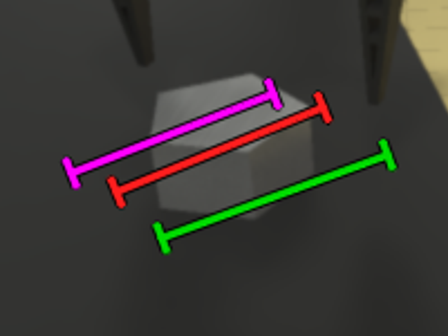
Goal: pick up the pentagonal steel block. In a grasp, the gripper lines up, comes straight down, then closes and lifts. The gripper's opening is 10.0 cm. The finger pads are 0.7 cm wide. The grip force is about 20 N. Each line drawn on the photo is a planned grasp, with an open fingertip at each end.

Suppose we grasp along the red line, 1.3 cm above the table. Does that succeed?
Yes
